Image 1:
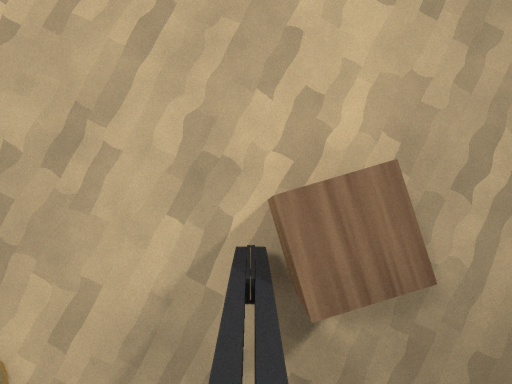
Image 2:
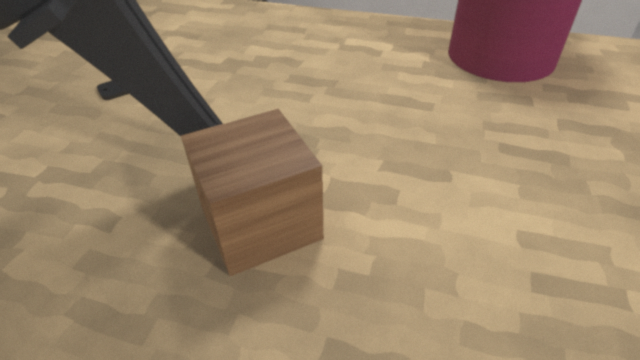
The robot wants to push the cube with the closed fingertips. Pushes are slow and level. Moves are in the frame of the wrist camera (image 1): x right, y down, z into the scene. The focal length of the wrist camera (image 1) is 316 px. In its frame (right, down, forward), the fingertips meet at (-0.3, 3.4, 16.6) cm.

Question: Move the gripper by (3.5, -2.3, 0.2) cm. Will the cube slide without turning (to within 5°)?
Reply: No.

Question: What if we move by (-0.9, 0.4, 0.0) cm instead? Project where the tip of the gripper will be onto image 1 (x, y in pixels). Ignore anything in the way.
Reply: (233, 264)

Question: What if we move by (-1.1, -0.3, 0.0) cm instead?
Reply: (229, 250)

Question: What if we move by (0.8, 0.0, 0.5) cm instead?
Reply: (266, 255)
